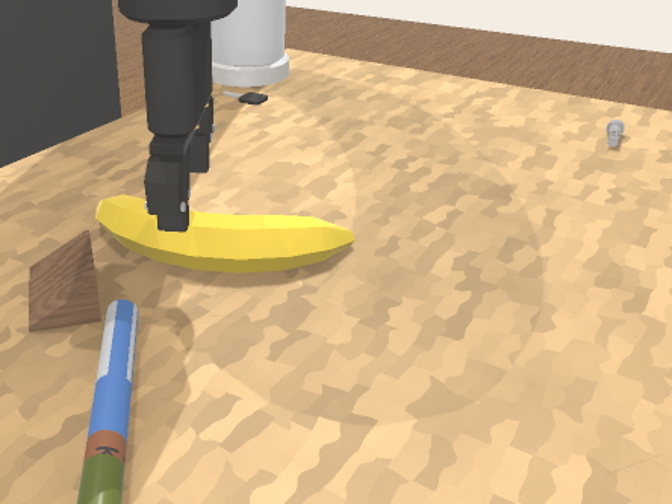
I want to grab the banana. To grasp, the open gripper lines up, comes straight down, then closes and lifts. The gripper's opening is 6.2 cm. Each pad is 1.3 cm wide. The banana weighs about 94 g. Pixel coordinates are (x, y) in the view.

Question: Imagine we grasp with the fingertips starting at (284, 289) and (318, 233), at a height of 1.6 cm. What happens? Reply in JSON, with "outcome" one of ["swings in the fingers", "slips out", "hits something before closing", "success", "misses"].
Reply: {"outcome": "hits something before closing"}
